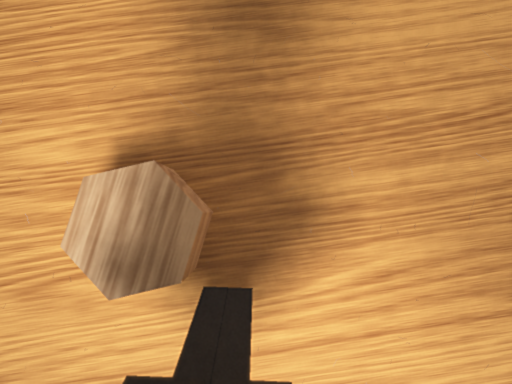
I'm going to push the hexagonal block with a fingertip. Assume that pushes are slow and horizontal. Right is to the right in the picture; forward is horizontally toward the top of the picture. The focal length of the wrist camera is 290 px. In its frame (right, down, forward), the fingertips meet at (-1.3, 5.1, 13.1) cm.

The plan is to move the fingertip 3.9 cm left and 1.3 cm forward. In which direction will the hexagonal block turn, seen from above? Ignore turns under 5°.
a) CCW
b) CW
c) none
b
